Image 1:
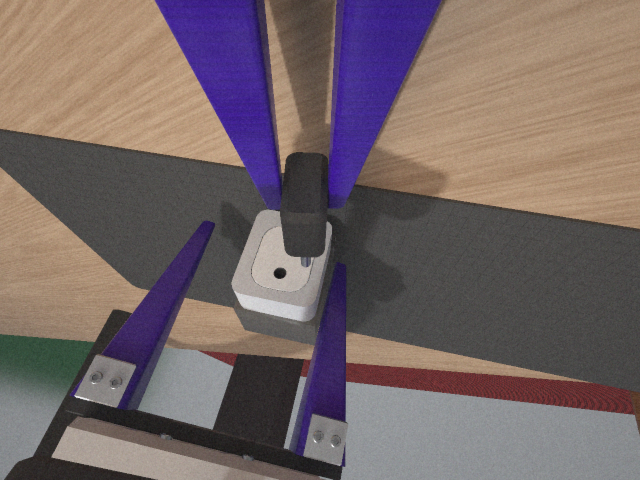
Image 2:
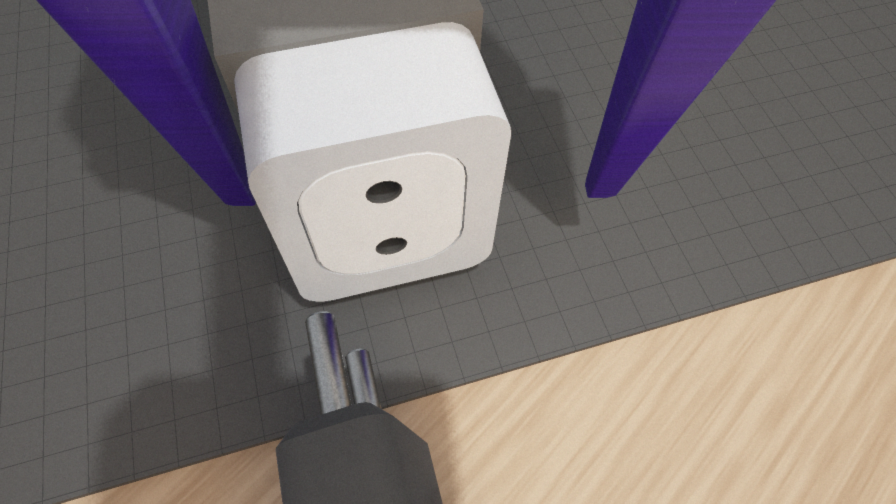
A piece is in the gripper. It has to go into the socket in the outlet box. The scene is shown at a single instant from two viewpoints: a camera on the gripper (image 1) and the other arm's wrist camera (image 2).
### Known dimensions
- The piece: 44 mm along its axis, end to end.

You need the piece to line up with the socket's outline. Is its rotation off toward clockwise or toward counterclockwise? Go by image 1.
It's off toward counterclockwise.

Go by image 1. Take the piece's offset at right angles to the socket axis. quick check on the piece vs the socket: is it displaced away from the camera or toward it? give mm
toward the camera, 7 mm

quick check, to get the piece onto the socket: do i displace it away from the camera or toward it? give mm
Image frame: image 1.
away from the camera, 7 mm

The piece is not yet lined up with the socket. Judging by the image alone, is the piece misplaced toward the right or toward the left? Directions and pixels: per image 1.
Toward the right

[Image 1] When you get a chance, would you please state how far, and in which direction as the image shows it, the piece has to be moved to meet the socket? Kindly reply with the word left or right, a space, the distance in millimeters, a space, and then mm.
left 11 mm

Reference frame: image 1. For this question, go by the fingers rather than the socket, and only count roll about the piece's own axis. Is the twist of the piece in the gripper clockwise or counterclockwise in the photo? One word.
clockwise

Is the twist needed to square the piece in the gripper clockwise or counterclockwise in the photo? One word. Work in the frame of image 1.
counterclockwise
